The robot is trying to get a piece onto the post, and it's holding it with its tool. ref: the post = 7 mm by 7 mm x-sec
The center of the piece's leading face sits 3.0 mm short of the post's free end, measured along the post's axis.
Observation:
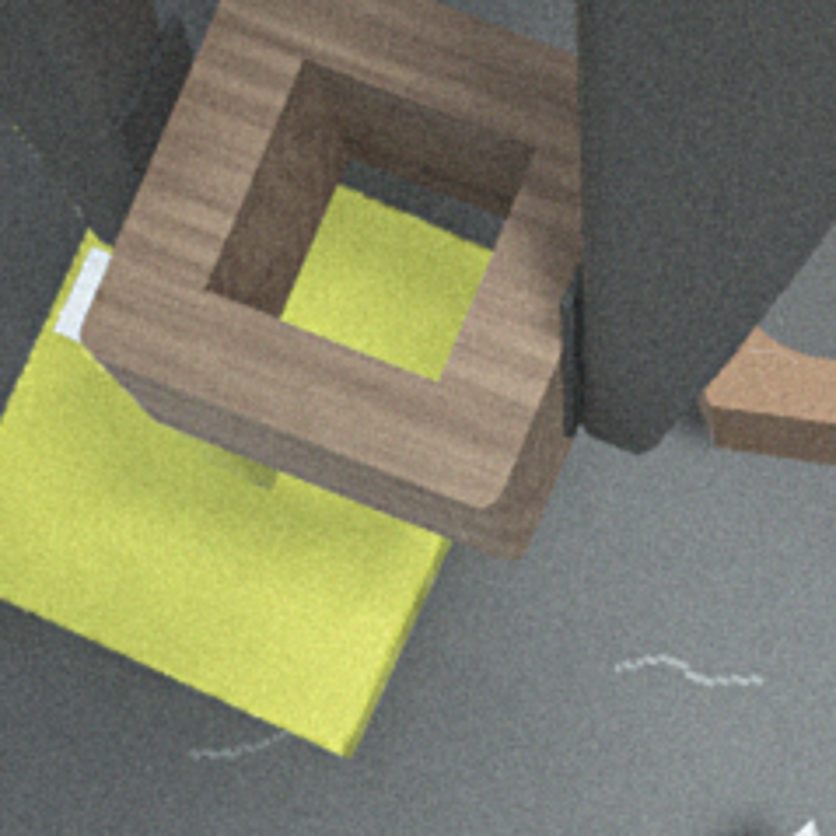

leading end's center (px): [409, 303]
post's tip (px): [114, 306]
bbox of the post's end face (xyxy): [54, 247, 173, 366]
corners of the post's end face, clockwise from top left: [92, 247], [173, 283], [135, 366], [54, 329]
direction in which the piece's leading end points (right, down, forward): [0.05, 0.07, 1.00]
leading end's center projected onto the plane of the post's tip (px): [416, 314]
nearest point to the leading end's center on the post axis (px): [102, 295]

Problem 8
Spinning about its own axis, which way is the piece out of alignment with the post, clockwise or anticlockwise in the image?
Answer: It's out anticlockwise.

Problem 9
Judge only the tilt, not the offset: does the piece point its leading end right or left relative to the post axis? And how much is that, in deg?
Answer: left, 1 degree

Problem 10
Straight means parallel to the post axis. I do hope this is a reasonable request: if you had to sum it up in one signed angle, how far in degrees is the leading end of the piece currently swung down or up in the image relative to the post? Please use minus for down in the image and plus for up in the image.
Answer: -2°

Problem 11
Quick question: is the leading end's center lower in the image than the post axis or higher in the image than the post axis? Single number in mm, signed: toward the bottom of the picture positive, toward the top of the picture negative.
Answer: 1.0

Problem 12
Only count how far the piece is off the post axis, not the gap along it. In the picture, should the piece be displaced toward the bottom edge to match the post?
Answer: No
